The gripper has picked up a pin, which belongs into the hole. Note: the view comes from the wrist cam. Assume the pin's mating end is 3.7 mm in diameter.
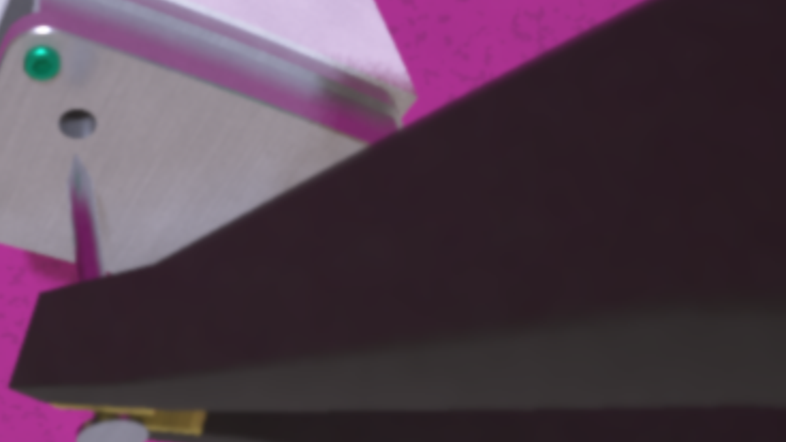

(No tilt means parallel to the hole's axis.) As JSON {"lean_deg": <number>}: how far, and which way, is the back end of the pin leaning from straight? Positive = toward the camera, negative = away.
{"lean_deg": -4}
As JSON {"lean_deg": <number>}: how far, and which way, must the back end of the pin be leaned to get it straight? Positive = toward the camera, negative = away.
{"lean_deg": 4}
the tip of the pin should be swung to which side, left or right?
right
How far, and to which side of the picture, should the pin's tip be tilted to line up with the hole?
5° to the right
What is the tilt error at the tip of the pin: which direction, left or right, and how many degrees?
Left, 5°
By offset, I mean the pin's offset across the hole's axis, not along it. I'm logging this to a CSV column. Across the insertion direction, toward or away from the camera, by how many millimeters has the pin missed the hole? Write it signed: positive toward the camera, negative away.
0.7
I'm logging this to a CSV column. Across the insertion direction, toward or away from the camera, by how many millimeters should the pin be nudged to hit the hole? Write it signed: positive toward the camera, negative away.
-0.7
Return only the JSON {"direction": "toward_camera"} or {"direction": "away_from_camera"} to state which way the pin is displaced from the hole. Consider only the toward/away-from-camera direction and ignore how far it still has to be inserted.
{"direction": "toward_camera"}
